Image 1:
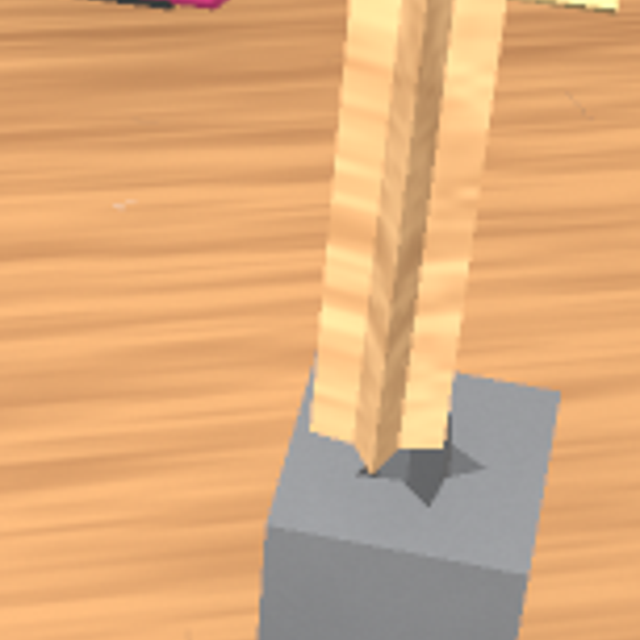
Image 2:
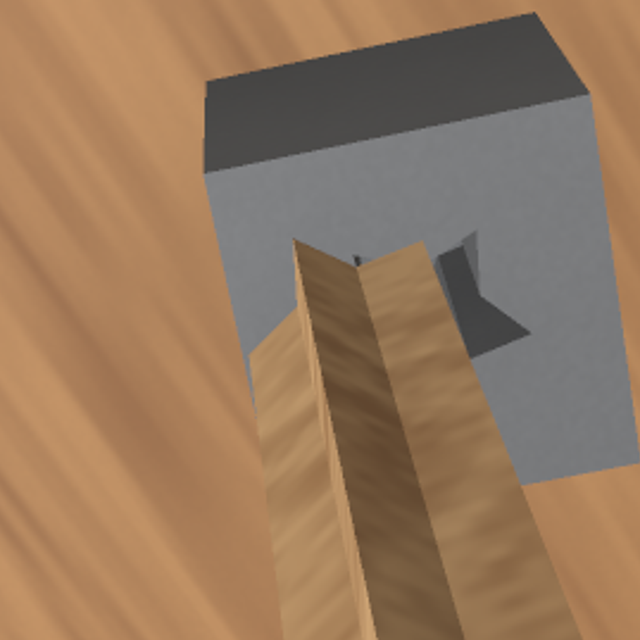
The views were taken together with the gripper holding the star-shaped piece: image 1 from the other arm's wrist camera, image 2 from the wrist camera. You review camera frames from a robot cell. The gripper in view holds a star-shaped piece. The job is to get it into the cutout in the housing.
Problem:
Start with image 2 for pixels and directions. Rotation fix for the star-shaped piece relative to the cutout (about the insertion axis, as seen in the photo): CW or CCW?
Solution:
CCW
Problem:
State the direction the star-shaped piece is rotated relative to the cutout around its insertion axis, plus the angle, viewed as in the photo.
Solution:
clockwise, 13°
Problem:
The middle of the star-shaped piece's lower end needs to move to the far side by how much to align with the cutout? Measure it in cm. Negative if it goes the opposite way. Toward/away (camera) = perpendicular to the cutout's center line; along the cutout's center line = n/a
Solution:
0.47
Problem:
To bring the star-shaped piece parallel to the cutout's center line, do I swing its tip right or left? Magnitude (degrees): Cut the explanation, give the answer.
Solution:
2° right
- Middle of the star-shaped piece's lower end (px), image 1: (378, 424)
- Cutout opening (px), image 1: (418, 455)
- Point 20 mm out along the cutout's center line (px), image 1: (434, 335)
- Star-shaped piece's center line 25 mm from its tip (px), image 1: (398, 259)
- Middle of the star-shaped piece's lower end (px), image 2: (353, 324)
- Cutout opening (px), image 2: (428, 322)
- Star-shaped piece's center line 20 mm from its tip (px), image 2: (379, 423)
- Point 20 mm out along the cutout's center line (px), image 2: (453, 415)
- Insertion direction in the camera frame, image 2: [0.00, -0.43, 0.90]
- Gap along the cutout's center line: 1.02 cm
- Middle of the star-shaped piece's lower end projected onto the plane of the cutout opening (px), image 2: (345, 282)
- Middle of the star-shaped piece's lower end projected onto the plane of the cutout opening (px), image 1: (371, 484)
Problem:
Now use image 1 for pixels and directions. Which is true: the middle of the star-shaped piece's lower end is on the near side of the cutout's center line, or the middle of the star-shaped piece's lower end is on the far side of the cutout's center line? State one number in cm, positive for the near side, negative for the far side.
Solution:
0.53
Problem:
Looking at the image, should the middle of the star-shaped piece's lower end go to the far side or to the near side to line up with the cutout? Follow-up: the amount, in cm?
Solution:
0.53 cm to the far side
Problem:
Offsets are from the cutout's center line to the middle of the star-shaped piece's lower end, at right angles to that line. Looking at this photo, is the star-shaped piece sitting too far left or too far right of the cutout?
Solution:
It's sitting too far left.
